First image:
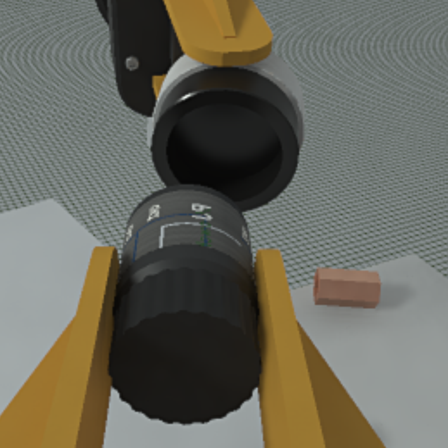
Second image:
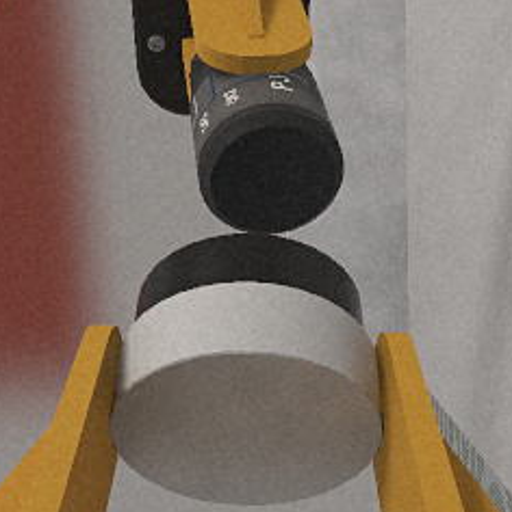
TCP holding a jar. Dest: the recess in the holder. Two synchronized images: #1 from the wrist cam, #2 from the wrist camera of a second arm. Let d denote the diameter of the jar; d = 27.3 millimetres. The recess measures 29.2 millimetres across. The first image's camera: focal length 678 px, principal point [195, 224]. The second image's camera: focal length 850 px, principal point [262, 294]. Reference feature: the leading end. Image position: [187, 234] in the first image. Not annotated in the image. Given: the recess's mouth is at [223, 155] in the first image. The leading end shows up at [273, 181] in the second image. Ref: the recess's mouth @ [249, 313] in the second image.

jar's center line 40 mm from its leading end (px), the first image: [185, 356]
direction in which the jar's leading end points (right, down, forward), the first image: [0.00, -0.52, 0.86]
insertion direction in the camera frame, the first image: [0.11, -0.62, 0.78]
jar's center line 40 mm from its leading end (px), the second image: [249, 82]
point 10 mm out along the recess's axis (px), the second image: [250, 270]
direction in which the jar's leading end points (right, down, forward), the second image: [0.12, 0.65, -0.75]
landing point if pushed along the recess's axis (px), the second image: [273, 290]
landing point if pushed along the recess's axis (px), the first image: [200, 166]
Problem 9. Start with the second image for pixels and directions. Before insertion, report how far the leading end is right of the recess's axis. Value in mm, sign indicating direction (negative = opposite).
3.8
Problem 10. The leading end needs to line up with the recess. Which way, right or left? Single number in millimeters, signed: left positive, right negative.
3.8
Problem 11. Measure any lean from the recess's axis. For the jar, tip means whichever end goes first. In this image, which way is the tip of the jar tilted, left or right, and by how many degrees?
Right, 7.5 degrees
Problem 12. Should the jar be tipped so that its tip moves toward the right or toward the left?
Its tip should move toward the left.
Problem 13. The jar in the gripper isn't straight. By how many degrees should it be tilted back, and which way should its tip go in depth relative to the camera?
6.4°, tip away from the camera
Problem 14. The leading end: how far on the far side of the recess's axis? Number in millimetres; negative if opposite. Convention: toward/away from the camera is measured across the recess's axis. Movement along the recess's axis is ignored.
-5.7
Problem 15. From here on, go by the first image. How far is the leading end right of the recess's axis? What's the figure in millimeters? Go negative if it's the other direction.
-5.3
